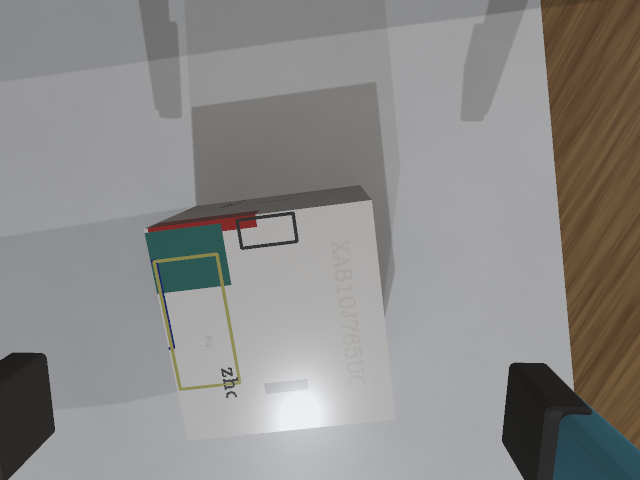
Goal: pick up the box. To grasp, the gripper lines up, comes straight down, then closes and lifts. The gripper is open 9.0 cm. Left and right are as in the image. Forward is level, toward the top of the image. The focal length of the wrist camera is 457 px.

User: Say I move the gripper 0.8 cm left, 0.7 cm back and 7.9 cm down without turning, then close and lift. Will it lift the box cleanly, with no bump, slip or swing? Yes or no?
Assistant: Yes

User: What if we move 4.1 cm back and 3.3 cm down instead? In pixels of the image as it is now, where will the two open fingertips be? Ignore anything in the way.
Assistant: [136, 464] and [450, 472]

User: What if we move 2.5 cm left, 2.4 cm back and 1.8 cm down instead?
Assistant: [8, 441] and [366, 450]
